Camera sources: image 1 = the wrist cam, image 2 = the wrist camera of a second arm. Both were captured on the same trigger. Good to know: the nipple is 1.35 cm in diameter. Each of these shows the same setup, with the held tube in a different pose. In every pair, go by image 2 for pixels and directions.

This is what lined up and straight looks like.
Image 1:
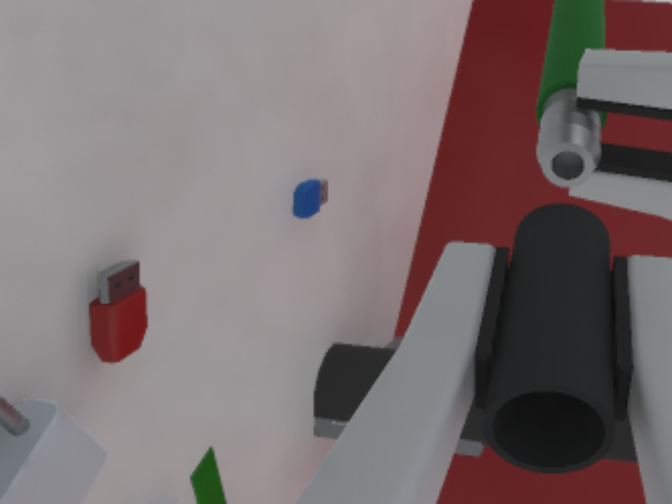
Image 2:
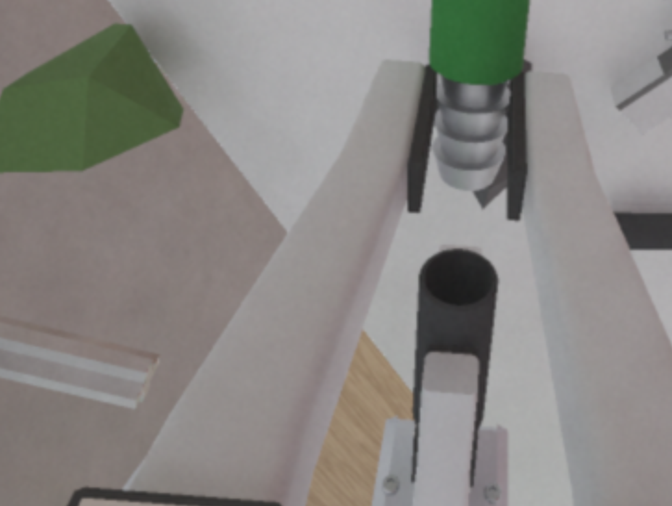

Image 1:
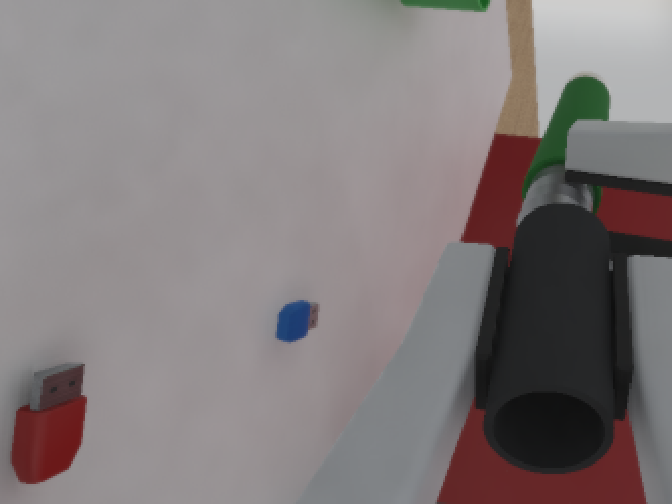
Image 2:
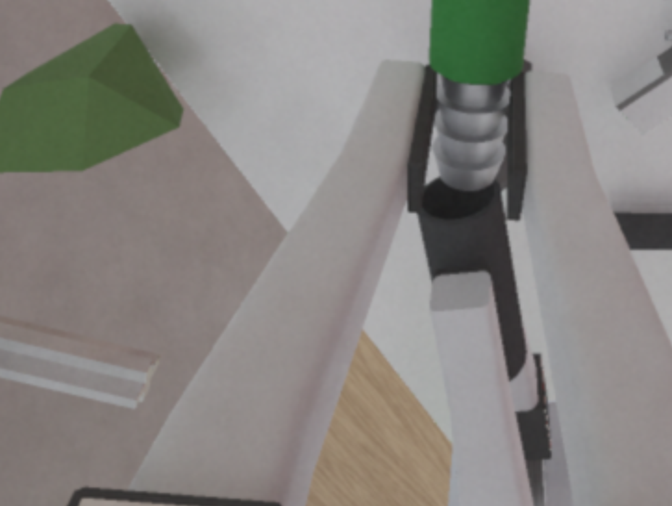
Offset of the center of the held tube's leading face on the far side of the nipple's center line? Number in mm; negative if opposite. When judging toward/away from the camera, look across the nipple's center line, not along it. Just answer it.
-2.3
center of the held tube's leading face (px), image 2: (457, 194)
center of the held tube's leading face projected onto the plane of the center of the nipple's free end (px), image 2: (459, 179)
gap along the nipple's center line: 3.5 mm

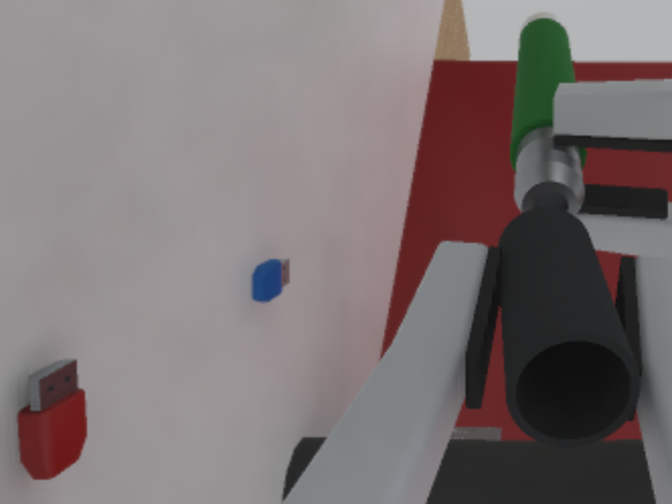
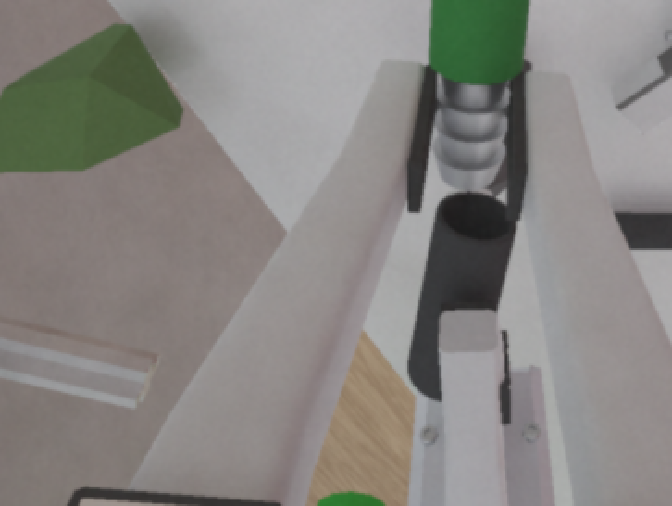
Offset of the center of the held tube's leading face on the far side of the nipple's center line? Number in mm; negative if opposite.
1.1
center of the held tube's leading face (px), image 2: (477, 215)
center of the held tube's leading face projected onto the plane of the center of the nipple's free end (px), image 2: (481, 169)
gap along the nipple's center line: 11.0 mm

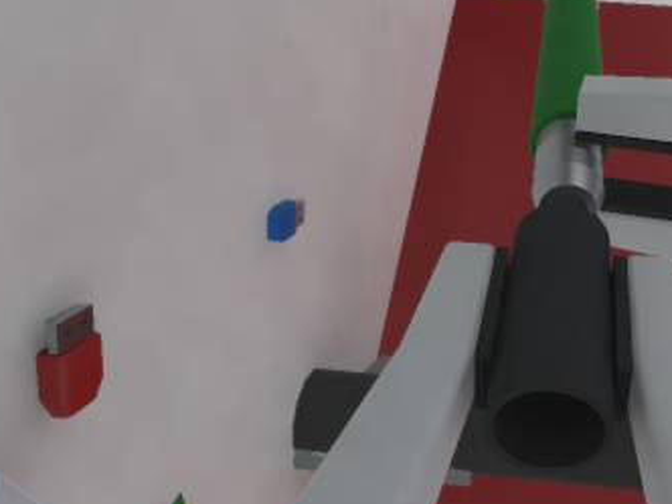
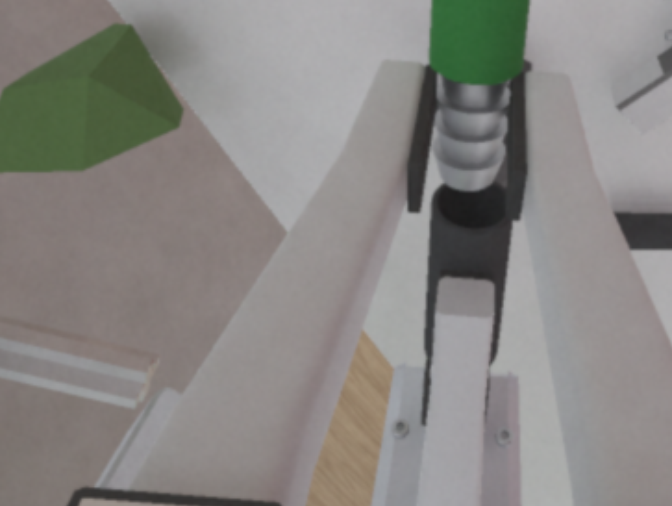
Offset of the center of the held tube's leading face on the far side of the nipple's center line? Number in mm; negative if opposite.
0.8
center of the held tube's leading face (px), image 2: (473, 202)
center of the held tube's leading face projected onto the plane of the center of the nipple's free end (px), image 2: (475, 170)
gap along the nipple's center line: 7.5 mm

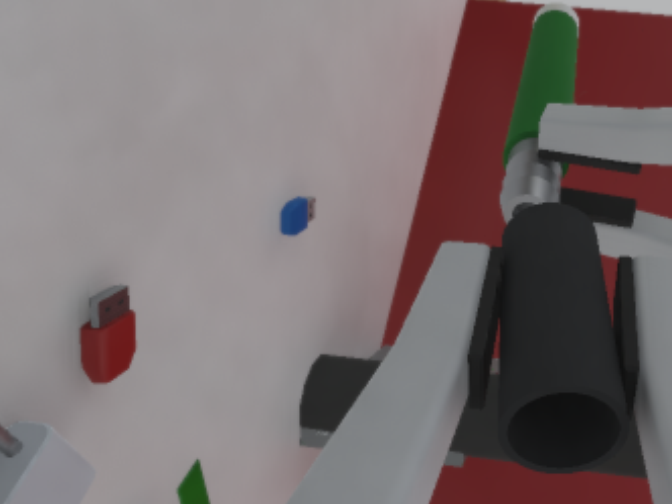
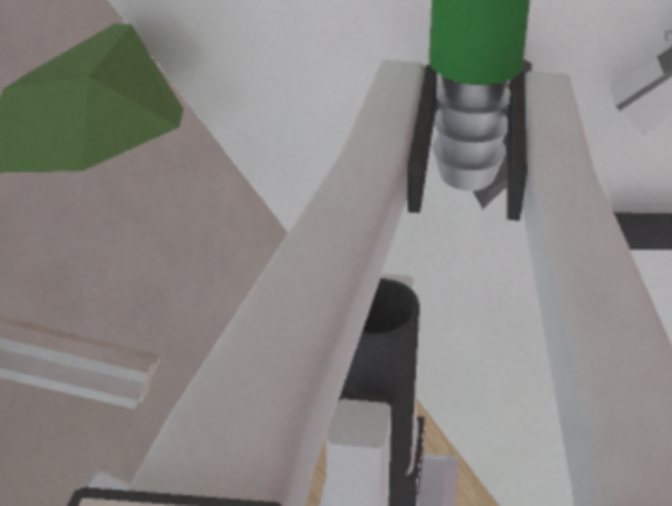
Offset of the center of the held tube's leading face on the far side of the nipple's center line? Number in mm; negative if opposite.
-4.3
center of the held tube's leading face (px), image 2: (378, 306)
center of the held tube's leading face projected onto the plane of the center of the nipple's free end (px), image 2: (381, 184)
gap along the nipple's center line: 29.3 mm
